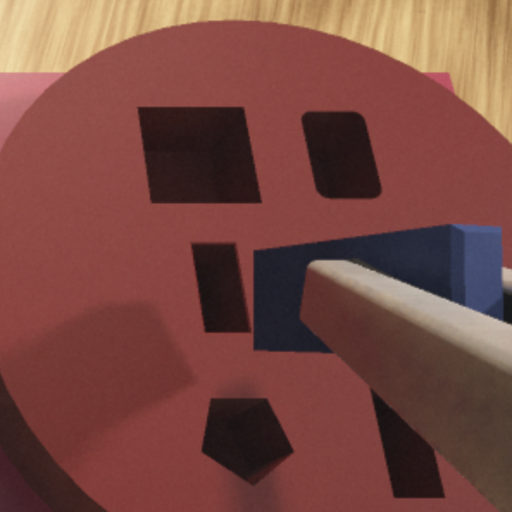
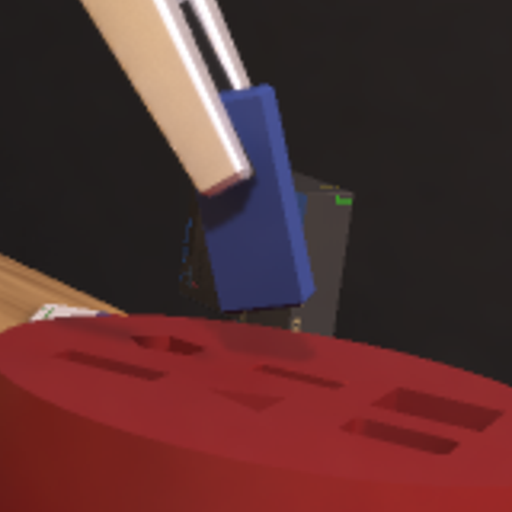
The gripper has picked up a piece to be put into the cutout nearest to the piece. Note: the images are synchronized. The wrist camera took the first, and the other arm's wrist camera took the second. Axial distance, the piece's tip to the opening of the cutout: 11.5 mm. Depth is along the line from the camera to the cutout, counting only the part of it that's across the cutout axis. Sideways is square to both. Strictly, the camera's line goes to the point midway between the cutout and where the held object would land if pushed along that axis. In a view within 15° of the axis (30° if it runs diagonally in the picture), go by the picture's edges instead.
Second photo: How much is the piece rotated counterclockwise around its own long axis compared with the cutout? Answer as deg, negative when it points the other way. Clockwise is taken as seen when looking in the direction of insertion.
0
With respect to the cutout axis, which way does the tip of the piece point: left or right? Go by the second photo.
Right
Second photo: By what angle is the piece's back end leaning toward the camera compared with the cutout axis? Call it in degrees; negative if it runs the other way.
5
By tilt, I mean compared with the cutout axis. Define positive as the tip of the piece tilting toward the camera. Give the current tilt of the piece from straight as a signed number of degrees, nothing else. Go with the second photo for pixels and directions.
-5
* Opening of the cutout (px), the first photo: (220, 287)
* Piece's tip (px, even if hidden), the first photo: (270, 301)
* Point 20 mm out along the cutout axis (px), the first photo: (272, 239)
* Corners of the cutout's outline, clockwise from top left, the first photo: (191, 243), (234, 243), (250, 332), (205, 332)
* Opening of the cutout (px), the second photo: (298, 375)
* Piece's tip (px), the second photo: (269, 306)
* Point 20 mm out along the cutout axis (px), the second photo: (316, 266)
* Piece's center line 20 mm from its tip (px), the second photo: (246, 197)
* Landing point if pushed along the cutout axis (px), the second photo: (259, 369)
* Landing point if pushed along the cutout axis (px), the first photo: (239, 325)
